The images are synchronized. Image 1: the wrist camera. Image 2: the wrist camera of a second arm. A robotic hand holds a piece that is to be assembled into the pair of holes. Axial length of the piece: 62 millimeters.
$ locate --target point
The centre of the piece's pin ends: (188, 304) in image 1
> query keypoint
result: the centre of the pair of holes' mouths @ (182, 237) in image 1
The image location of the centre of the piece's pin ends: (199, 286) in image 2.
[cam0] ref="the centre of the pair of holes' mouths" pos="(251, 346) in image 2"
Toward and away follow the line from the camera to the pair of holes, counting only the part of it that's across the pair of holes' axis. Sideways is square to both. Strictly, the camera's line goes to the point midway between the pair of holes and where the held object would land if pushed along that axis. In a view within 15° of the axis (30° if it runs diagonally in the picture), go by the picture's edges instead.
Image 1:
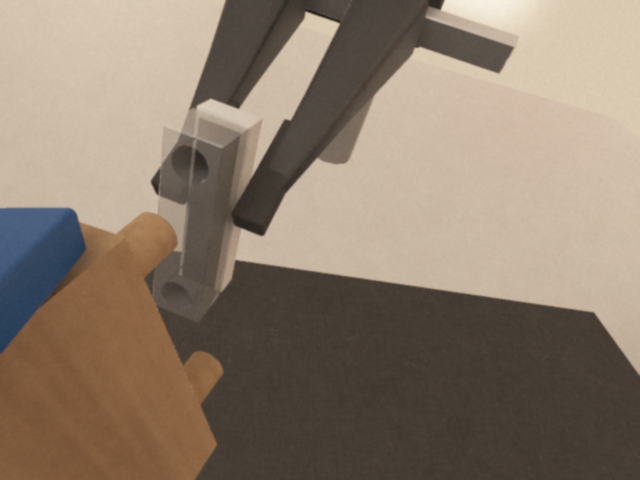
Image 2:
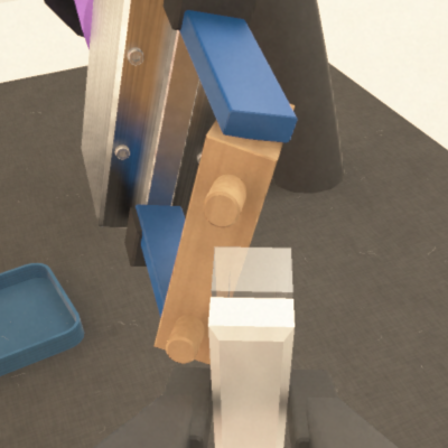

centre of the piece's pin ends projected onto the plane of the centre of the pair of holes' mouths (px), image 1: (229, 254)
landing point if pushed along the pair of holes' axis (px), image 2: (193, 344)
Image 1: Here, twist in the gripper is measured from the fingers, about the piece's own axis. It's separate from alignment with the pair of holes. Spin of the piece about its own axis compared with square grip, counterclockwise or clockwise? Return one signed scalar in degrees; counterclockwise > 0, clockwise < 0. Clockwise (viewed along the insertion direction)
-1
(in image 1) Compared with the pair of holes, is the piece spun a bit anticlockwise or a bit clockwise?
anticlockwise
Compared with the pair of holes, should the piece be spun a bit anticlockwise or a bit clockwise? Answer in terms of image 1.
clockwise
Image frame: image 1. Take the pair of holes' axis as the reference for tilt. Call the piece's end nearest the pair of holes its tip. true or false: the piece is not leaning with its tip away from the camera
true
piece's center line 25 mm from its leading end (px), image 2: (217, 243)
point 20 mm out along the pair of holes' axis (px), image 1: (133, 283)
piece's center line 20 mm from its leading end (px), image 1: (119, 381)
